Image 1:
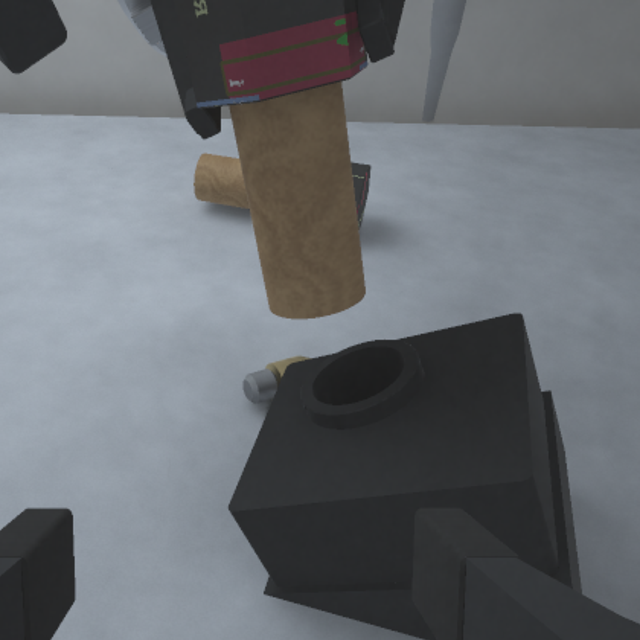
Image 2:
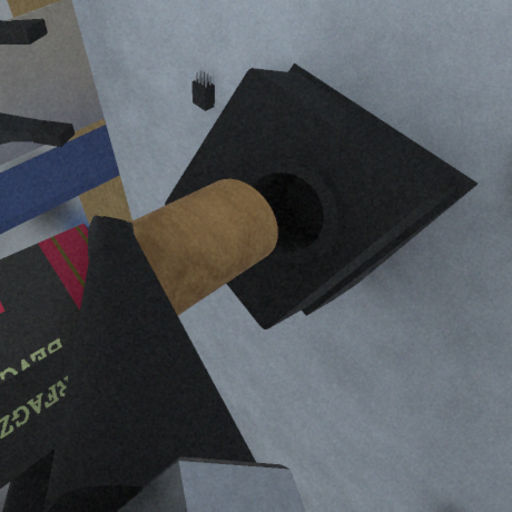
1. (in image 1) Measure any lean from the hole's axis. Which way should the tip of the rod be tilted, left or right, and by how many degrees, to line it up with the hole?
Right, 13 degrees
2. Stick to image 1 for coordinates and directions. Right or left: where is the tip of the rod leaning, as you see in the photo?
left
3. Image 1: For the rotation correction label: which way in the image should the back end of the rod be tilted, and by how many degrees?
Left, 13°
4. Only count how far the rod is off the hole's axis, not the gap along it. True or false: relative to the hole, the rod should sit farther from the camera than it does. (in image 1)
False
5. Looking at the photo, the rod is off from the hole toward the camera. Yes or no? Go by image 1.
No
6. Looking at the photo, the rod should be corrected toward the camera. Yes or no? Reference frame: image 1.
Yes
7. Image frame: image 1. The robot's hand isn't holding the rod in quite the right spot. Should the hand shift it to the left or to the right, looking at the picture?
It should shift it to the right.
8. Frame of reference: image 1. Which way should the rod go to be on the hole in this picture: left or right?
right
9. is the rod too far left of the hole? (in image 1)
yes
